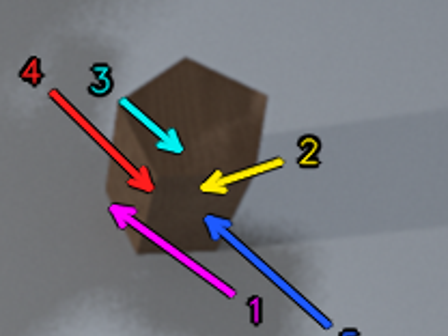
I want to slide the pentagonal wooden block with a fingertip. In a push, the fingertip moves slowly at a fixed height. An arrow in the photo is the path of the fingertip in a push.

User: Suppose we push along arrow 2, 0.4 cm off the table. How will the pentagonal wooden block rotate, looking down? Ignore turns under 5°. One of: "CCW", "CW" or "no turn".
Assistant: no turn

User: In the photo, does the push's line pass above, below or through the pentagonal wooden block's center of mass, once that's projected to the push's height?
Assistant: Through it

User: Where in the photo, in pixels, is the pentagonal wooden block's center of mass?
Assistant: (181, 166)

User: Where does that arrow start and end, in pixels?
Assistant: From (279, 161) to (204, 187)
